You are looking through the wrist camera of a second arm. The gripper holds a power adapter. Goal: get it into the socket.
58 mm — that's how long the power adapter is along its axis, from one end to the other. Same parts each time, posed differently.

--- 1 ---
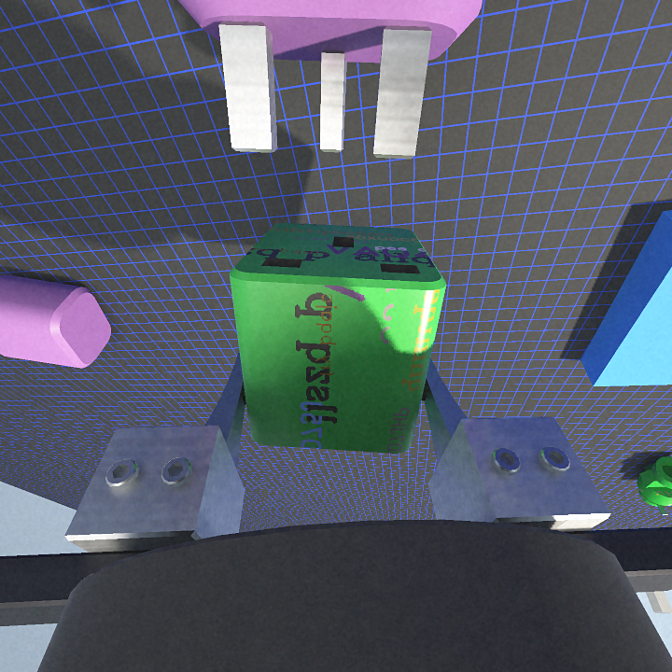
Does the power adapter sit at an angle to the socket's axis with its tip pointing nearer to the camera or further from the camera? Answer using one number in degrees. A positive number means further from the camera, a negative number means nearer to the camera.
0

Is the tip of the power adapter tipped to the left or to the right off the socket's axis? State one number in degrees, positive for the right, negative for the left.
0

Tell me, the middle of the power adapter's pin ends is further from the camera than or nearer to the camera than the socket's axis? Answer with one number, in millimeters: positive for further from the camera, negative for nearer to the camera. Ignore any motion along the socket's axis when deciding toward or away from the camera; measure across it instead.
0

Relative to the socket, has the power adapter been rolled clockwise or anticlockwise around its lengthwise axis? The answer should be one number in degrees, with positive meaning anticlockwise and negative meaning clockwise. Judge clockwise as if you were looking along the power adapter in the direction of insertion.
-1

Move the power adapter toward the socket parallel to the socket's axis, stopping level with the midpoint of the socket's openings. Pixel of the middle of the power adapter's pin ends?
[326, 250]

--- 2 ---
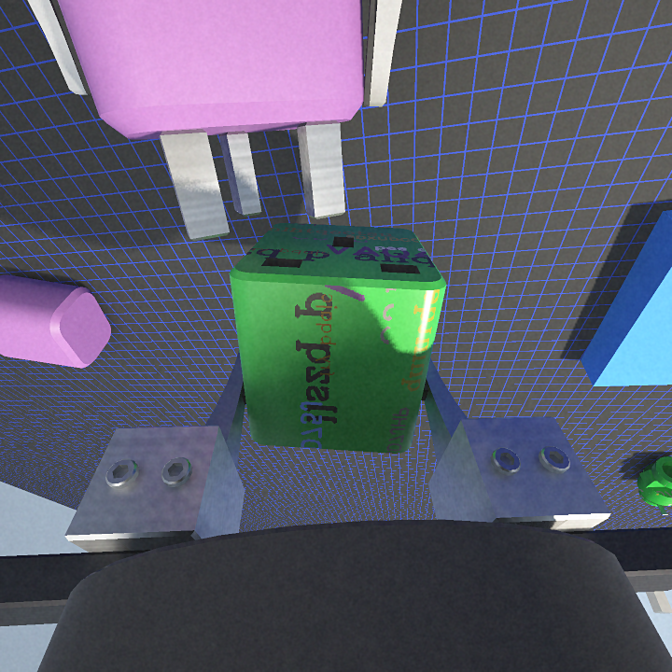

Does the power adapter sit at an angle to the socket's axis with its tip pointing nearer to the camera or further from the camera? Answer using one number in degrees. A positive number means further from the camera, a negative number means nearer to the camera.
-1

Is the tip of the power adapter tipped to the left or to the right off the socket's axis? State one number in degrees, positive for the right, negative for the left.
6

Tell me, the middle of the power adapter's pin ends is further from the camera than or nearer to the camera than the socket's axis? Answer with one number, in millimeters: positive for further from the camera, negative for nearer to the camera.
2

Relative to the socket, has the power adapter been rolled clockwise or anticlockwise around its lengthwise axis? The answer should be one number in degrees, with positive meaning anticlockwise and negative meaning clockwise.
30

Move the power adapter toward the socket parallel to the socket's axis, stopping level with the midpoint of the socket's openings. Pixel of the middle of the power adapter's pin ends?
[259, 247]

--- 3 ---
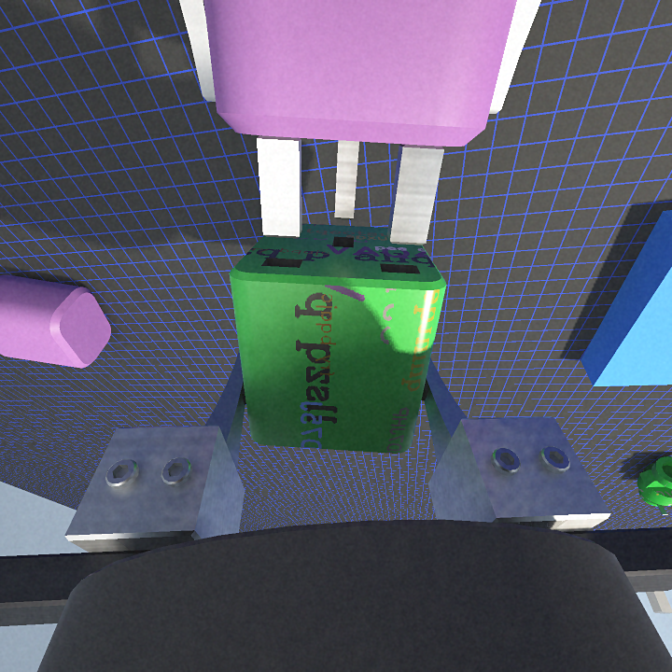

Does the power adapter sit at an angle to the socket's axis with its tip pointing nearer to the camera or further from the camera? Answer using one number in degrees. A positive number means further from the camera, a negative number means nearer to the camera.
2

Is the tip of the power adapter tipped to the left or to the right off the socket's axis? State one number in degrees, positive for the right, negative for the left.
-1

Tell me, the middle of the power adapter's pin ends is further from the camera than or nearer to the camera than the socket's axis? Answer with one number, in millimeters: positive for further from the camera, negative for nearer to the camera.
0

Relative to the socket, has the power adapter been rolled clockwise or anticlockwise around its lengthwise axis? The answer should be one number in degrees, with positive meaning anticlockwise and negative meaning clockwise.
2

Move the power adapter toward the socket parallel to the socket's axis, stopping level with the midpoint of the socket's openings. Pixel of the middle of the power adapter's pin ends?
[342, 251]

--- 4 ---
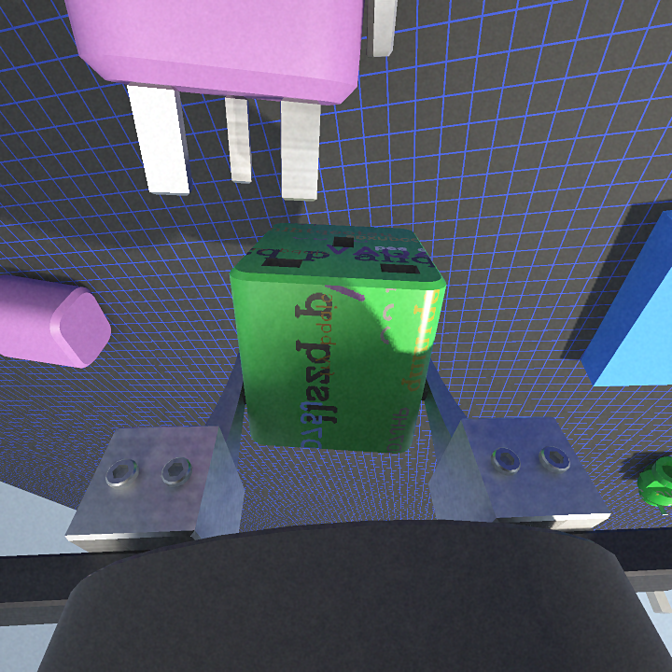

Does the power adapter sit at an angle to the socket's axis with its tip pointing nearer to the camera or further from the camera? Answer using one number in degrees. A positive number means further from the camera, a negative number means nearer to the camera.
3

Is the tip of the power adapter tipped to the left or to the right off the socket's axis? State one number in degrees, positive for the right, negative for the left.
-2

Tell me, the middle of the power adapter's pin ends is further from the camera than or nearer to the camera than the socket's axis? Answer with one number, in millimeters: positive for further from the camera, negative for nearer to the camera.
7

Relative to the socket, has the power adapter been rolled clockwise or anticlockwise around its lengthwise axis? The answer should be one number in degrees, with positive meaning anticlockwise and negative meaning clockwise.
13

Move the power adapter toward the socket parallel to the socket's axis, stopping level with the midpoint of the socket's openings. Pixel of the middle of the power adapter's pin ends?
[246, 242]

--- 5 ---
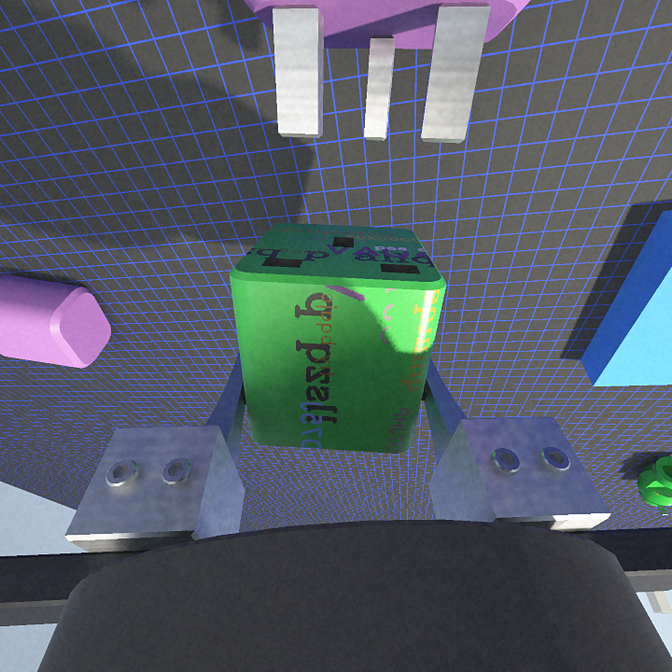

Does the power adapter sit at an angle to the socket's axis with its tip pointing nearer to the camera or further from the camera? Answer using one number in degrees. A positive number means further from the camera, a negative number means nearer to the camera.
0

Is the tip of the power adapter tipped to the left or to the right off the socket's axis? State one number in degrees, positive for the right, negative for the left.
0

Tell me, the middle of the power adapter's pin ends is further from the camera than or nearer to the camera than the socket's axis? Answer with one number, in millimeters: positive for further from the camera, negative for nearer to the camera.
0

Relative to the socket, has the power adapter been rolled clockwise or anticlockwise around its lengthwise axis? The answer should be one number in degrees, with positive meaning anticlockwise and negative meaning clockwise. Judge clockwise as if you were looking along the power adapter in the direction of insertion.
-7

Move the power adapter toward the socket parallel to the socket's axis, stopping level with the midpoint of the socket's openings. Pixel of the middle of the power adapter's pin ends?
[364, 251]

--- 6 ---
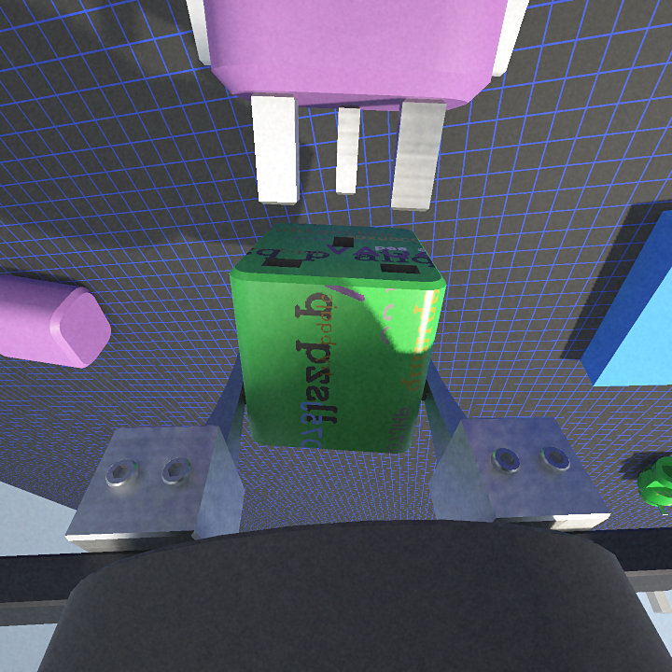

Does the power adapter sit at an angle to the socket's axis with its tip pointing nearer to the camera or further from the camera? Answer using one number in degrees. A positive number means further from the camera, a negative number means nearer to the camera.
0

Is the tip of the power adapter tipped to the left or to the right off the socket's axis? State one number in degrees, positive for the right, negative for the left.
0

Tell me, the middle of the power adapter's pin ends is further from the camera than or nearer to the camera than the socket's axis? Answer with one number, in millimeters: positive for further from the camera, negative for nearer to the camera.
0

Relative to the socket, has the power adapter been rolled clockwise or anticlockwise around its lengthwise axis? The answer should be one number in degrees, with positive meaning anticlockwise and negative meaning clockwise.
0

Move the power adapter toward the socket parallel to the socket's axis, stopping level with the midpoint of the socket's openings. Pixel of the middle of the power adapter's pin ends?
[342, 251]

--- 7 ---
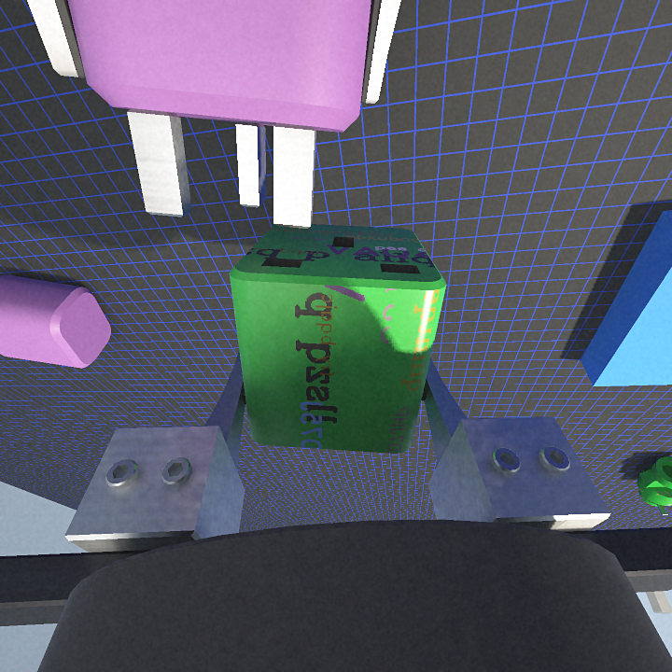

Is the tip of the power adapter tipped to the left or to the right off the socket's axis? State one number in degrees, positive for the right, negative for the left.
-3

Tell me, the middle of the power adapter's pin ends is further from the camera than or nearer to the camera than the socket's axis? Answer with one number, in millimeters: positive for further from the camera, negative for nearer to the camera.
3

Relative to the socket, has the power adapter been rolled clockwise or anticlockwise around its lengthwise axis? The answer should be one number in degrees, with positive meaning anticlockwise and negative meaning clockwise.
2

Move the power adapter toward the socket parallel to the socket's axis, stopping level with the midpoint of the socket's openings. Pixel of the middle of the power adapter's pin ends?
[249, 246]

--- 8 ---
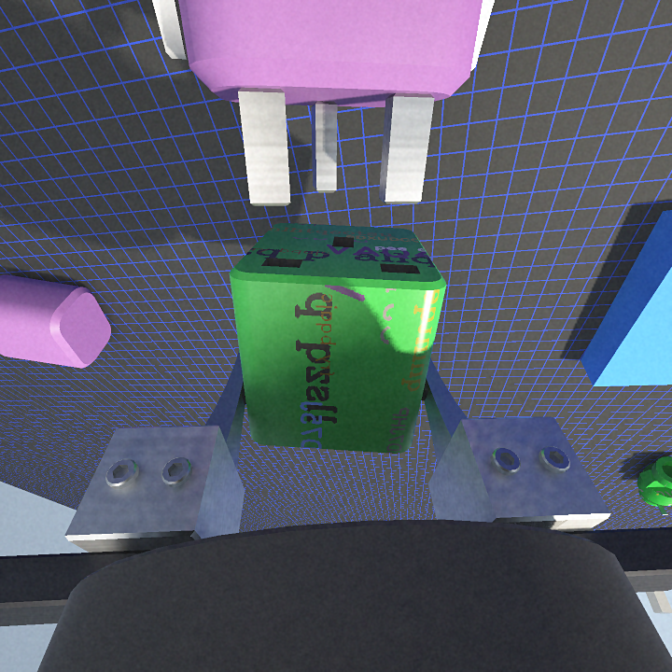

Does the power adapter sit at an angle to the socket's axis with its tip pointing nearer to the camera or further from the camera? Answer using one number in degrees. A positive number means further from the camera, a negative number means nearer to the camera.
0

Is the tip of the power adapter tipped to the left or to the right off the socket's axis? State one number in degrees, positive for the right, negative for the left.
1

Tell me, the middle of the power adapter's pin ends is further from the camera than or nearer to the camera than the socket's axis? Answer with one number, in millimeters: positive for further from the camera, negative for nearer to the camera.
-1

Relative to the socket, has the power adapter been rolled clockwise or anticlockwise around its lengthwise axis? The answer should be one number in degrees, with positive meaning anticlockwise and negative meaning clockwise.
12

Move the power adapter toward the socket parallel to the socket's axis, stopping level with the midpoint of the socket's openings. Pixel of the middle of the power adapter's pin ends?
[327, 251]
